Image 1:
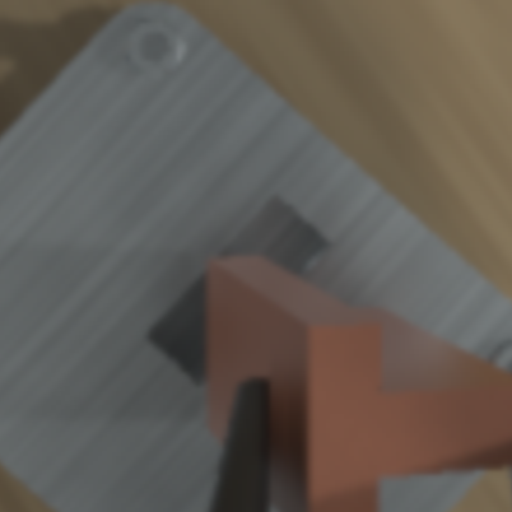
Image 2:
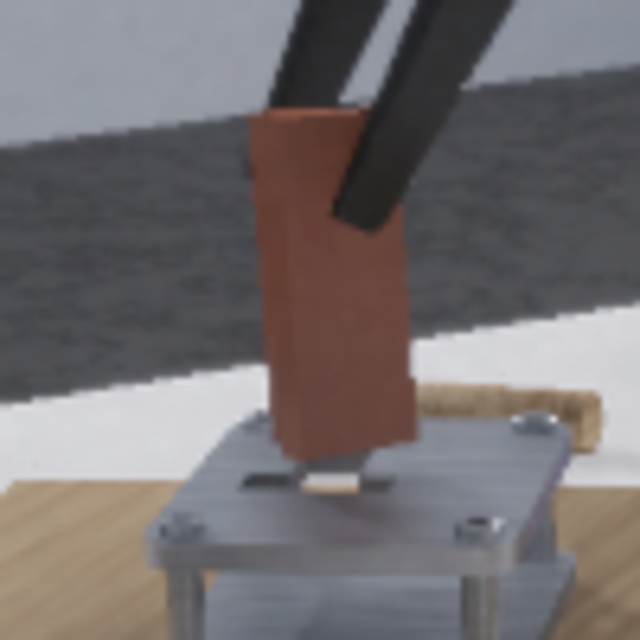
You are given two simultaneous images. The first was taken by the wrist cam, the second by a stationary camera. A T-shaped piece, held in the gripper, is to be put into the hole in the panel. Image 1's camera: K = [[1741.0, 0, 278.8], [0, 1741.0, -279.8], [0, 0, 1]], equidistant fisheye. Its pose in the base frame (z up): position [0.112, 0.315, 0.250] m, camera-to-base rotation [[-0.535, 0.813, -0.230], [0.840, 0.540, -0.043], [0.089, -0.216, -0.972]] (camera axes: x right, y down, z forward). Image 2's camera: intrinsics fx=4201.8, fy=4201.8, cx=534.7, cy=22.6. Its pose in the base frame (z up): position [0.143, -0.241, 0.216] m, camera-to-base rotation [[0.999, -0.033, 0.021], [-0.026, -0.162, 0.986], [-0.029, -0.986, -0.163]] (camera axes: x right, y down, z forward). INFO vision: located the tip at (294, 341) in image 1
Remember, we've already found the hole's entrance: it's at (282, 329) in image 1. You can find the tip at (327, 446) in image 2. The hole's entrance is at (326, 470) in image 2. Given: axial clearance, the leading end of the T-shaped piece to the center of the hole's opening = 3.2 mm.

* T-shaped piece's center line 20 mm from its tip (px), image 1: (339, 373)
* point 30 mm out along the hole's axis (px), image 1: (311, 369)
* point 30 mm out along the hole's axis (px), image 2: (318, 266)
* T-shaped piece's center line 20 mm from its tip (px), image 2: (317, 308)
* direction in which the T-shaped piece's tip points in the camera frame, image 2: [0.07, 1.00, 0.04]
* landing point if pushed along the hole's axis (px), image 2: (328, 467)
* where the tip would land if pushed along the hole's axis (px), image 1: (291, 337)
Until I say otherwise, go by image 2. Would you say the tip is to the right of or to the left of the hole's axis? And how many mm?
0.3 mm right
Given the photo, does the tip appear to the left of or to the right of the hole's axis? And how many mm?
0.3 mm right
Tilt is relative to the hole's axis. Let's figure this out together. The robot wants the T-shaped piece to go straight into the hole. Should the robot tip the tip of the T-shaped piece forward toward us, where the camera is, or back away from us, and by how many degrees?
Back away from us, 7 degrees.
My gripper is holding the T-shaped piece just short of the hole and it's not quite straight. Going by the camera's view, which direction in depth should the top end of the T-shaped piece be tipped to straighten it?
Toward the camera
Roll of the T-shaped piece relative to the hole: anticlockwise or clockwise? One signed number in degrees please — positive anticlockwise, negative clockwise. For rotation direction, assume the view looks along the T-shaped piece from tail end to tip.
42
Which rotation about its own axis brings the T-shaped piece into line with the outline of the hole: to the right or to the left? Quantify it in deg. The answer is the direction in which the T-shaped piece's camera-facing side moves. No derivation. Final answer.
42° left
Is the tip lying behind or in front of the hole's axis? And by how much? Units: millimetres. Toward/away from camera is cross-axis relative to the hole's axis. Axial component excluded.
1.3 mm behind
